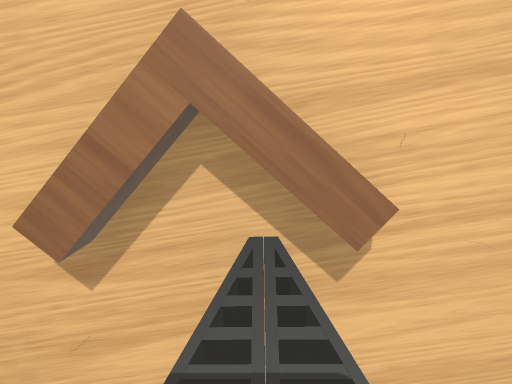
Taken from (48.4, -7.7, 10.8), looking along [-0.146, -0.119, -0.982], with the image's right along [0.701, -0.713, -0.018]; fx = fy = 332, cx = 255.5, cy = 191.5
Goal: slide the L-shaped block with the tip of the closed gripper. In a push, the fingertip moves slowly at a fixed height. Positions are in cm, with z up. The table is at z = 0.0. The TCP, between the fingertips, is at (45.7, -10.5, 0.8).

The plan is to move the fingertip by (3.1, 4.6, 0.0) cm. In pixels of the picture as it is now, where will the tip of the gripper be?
(225, 74)

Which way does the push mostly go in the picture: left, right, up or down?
up

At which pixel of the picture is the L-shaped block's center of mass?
(202, 148)

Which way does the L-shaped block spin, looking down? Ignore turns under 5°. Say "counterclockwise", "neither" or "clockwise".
counterclockwise

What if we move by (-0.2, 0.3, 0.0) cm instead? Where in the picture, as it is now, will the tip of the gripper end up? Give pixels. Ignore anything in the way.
(251, 249)

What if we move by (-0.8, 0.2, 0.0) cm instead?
(241, 265)

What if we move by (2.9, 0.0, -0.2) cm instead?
(329, 188)

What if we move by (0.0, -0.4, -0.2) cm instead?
(273, 259)
